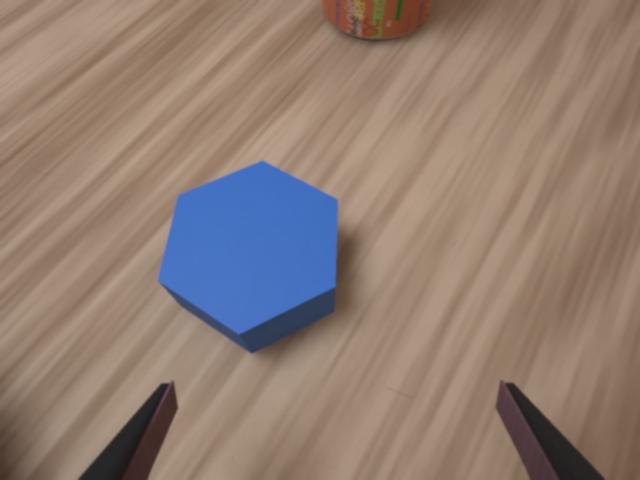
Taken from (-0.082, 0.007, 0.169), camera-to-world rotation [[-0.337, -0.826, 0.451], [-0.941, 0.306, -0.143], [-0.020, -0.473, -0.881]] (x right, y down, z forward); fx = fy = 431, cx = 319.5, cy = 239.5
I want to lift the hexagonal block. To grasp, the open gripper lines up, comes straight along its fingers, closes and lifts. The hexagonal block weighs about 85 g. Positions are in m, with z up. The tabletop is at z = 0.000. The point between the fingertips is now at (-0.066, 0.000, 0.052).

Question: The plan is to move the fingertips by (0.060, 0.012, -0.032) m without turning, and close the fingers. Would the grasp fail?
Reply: No

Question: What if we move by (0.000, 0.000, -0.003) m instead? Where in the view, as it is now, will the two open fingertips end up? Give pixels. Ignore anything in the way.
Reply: (179, 395) and (493, 395)

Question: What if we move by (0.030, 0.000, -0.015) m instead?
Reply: (173, 309) and (432, 308)
